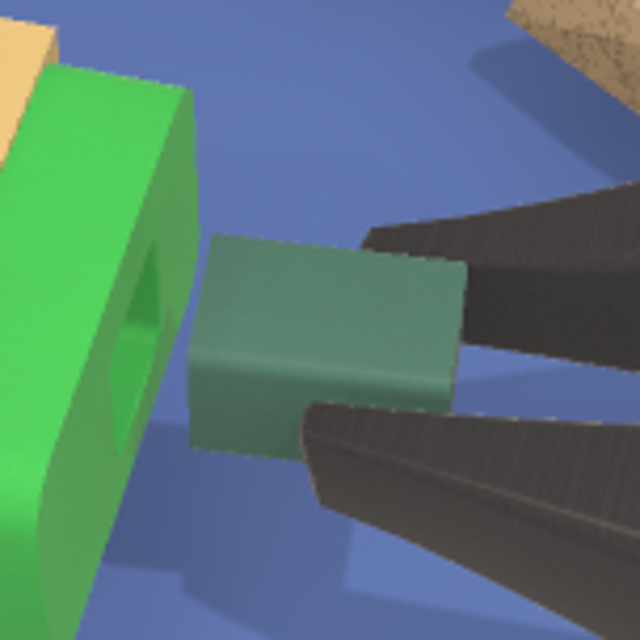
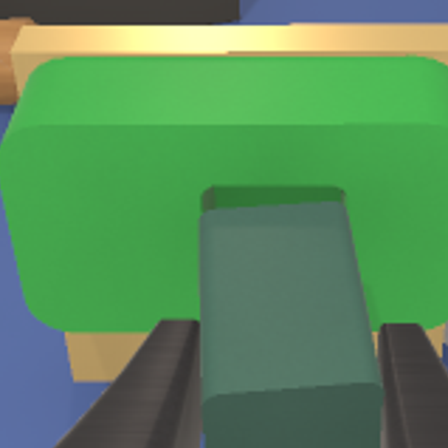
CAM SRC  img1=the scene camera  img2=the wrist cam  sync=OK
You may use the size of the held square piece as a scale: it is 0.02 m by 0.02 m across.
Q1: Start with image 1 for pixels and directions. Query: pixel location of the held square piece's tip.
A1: [202, 341]
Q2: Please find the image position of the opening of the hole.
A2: [136, 348]
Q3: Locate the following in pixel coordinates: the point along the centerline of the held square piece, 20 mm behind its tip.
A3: [366, 361]
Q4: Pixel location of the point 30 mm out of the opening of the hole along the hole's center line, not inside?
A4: [375, 397]
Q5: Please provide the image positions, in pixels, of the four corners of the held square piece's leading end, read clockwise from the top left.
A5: [213, 225], [216, 326], [190, 456], [186, 358]
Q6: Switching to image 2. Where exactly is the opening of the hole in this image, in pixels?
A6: [275, 242]
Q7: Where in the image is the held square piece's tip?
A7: [274, 261]
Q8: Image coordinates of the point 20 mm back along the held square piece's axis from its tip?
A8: [286, 374]
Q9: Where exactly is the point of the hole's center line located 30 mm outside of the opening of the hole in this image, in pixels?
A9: [268, 407]
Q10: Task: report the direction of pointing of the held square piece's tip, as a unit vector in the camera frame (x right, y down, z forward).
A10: [-0.10, -0.56, 0.82]
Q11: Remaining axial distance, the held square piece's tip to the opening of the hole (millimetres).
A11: 8.3 mm
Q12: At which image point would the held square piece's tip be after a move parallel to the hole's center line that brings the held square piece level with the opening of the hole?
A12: [276, 222]
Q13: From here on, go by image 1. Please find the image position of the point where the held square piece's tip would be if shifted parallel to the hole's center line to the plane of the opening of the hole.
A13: [135, 328]
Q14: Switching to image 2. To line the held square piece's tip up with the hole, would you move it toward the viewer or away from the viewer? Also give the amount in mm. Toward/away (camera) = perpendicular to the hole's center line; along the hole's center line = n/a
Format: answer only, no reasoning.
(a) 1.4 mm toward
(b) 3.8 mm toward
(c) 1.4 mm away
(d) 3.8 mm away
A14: d
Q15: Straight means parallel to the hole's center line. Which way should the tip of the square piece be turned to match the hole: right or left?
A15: Right
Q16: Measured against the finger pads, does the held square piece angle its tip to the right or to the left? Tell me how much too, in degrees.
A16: 7° left
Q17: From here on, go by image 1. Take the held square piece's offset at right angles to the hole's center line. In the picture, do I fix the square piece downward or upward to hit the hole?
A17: Fix it downward in the picture.
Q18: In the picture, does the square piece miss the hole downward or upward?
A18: It misses upward in the picture.
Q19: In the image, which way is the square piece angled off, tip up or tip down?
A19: Tip down
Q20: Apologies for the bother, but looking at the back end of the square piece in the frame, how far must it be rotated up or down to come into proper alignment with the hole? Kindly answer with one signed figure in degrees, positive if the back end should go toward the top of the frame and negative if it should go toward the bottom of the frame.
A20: -5°
